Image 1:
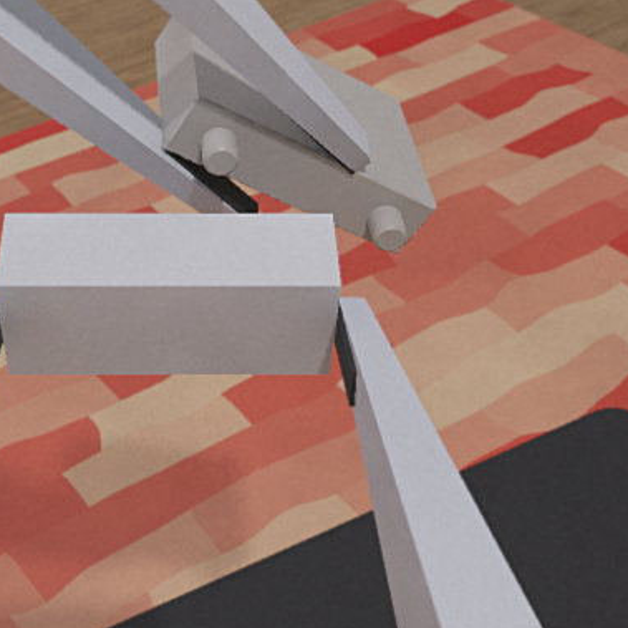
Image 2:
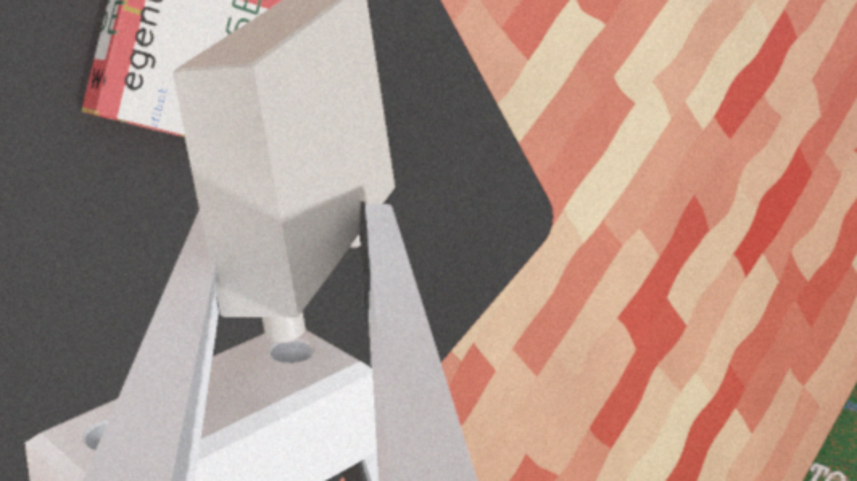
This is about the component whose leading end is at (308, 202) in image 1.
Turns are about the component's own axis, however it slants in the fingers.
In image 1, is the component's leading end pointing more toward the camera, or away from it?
Toward

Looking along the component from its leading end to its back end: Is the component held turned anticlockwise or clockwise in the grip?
Anticlockwise

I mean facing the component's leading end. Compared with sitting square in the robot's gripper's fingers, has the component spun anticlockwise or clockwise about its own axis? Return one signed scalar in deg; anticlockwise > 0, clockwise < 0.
19

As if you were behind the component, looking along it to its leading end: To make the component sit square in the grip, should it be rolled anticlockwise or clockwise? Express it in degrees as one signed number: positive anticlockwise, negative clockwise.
19

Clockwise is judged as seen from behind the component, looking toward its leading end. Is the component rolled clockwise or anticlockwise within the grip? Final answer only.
Clockwise
